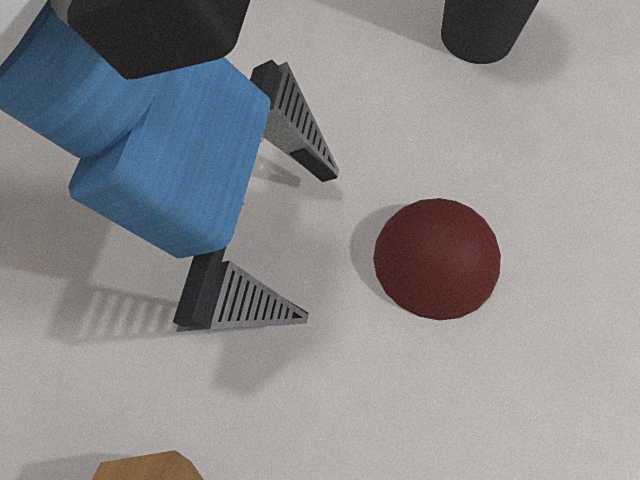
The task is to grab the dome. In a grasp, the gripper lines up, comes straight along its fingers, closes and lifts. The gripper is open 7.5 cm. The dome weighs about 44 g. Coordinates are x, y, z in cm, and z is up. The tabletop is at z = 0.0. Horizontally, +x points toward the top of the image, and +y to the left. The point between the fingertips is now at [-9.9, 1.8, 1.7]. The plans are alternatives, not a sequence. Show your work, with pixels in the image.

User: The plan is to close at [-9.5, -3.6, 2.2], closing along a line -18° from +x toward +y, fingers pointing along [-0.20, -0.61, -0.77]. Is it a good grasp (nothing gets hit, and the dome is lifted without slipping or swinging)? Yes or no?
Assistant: Open fingertips: [406, 299] and [442, 171]
Their height above the table: 2.2 cm
Way in: clear.
The fingers overlap it by 0.9 cm from their tips.
They meet a corner or a slope.
That's too steep for friction to hold.
Answer: No

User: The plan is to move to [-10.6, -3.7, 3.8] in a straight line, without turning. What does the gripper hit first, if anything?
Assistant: Path of the gripper's tip: [316, 243] to [435, 238]
Height above the table: 1.7 cm to 3.8 cm
Nothing is in the way.
Answer: Nothing
